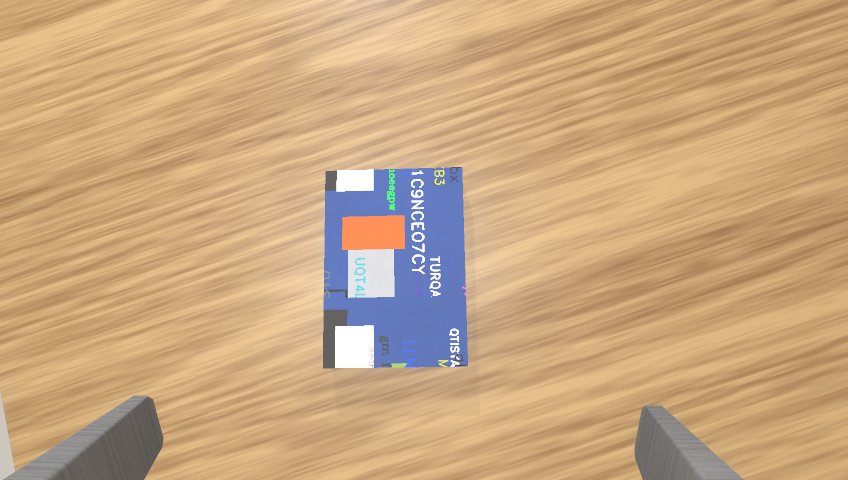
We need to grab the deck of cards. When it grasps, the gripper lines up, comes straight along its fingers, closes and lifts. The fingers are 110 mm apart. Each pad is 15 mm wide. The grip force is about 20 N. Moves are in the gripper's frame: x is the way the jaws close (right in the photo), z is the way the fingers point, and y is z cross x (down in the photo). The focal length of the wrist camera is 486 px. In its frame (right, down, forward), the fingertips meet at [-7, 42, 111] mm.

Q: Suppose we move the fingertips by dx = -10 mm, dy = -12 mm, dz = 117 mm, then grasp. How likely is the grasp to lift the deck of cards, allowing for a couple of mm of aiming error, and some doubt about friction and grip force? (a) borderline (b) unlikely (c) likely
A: c

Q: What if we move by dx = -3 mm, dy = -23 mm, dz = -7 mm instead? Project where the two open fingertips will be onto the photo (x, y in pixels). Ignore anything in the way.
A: [100, 355] and [651, 363]

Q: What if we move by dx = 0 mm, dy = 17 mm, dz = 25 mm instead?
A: [218, 403] and [596, 411]
